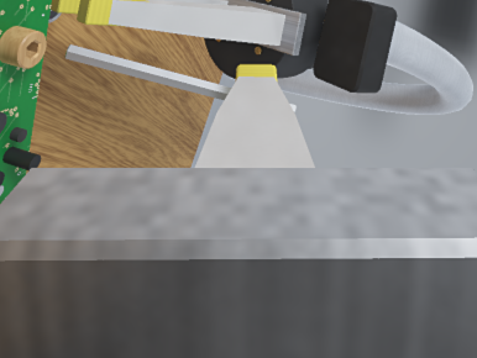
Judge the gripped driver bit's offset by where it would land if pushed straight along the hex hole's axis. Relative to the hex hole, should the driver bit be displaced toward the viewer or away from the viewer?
Toward the viewer
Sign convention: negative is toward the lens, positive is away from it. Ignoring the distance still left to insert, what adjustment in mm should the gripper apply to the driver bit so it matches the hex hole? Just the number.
-7
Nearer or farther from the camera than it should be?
farther
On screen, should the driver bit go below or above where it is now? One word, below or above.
below
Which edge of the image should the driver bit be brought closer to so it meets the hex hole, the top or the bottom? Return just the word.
bottom
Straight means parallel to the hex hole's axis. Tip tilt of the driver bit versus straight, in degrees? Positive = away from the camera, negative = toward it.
-21°
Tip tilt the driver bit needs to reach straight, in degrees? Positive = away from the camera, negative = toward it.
+21°
